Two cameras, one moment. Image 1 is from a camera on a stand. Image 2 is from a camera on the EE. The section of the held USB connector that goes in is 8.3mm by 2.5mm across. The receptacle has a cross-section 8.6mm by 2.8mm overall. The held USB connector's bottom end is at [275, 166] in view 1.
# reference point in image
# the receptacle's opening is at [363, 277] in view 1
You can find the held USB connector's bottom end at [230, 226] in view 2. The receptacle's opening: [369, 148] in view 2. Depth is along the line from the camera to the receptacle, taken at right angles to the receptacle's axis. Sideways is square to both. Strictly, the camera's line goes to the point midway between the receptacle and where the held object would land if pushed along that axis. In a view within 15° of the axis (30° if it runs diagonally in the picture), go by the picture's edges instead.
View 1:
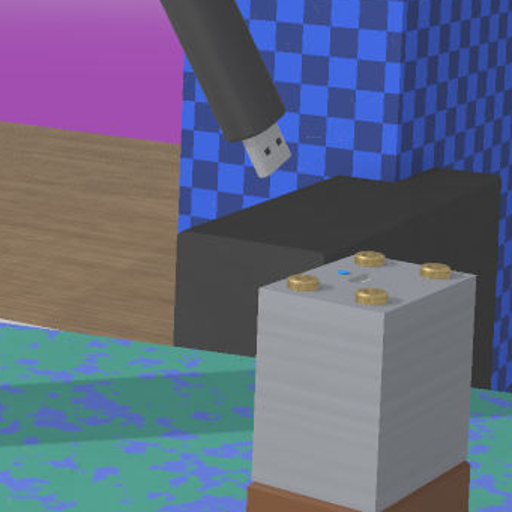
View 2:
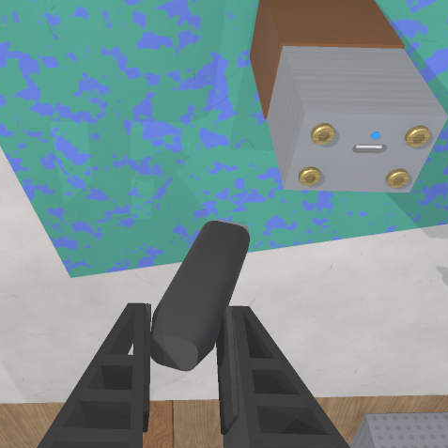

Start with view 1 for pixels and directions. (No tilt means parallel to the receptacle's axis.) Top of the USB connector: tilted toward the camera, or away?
Toward

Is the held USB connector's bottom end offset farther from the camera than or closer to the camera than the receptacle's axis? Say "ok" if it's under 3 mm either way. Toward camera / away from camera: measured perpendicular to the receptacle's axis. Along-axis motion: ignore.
Closer

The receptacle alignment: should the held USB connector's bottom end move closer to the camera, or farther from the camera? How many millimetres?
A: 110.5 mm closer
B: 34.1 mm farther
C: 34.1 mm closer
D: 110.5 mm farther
B

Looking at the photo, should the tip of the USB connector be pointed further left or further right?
It should be pointed further left.

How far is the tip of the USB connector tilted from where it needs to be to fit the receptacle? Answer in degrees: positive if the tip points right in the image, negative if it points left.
+26°

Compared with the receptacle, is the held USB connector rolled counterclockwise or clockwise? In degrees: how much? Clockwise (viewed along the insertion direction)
0 degrees

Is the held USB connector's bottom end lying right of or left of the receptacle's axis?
Left
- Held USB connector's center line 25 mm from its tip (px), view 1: [208, 24]
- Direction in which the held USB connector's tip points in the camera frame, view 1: [0.42, 0.90, 0.15]
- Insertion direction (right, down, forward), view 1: [-0.04, 1.00, 0.09]
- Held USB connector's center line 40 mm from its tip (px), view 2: [187, 320]
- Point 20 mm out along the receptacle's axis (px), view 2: [393, 201]
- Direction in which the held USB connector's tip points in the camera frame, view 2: [0.32, -0.41, 0.85]
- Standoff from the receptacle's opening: 25.4 mm
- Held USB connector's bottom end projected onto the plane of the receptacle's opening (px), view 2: [221, 157]
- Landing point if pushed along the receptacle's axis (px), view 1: [269, 325]

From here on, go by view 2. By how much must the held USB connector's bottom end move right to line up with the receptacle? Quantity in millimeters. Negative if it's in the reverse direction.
35.4

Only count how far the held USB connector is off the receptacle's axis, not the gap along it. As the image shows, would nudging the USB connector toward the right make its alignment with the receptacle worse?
No

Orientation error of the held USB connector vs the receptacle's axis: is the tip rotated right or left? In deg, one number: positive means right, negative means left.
8

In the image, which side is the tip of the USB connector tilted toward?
Right
